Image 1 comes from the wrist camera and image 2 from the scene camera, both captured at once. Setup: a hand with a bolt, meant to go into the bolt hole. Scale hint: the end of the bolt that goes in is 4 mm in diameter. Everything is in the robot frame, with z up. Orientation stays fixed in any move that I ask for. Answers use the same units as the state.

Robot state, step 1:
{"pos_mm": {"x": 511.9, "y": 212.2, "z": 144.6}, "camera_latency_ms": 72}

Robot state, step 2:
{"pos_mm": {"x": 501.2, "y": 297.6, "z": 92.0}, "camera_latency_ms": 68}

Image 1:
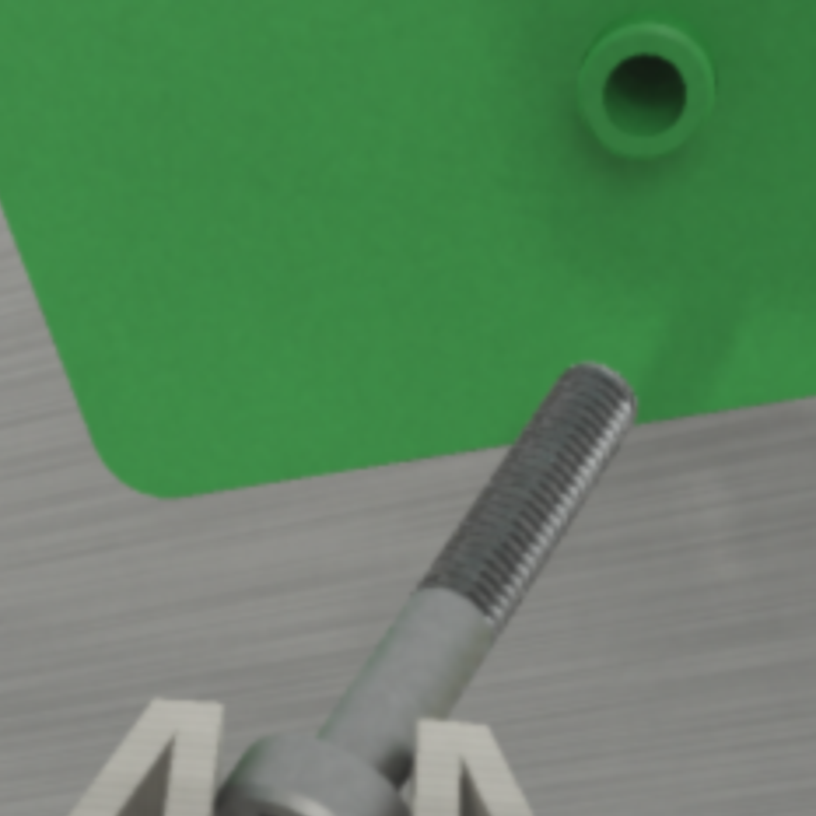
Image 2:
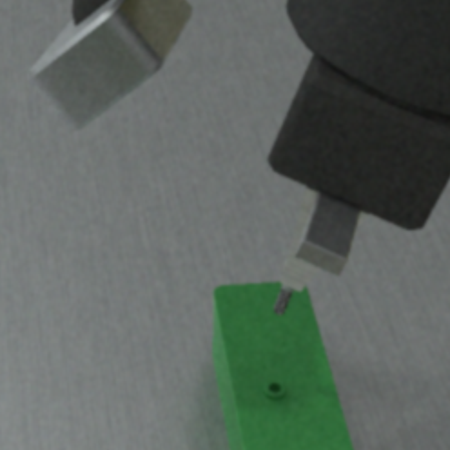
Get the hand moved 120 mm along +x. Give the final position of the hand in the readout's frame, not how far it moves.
{"x": 621.2, "y": 297.6, "z": 92.0}
